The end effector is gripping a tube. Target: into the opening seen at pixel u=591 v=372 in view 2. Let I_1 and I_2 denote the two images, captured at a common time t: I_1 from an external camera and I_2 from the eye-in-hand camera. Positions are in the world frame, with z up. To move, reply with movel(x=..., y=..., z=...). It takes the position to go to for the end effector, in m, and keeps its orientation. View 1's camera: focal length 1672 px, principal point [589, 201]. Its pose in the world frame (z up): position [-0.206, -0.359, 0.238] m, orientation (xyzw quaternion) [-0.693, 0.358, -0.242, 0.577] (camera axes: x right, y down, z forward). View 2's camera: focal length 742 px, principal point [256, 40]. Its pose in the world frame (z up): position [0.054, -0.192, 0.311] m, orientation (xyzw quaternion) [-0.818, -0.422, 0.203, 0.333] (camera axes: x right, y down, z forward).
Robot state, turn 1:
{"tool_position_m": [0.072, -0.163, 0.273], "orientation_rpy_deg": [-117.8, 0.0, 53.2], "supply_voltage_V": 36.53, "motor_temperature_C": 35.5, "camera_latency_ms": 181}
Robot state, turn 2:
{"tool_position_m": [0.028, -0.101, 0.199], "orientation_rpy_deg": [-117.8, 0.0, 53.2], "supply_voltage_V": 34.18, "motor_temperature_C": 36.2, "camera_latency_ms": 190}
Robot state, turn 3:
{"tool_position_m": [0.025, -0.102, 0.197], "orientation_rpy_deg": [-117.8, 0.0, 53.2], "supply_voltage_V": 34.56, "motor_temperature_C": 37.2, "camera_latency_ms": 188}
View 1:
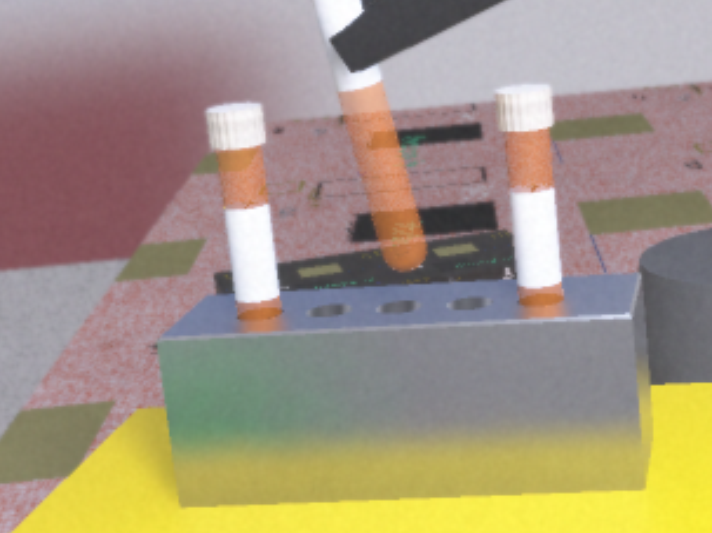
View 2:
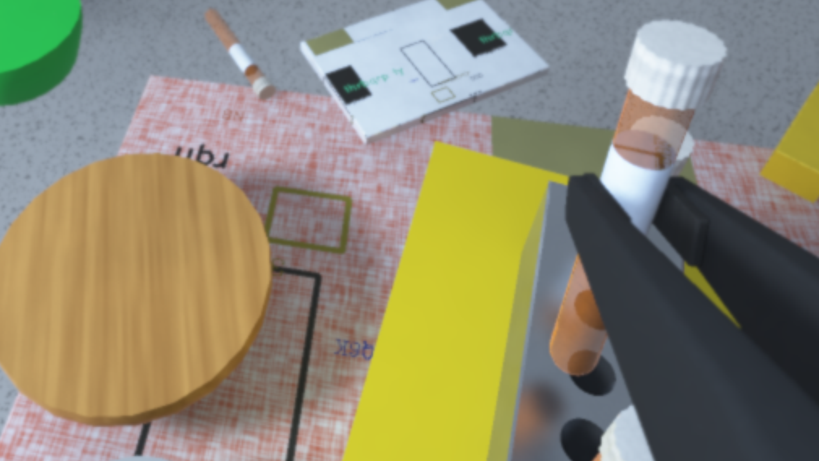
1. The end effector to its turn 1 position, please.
movel(x=0.072, y=-0.163, z=0.273)
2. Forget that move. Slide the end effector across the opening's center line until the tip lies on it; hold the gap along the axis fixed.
movel(x=0.028, y=-0.094, z=0.197)
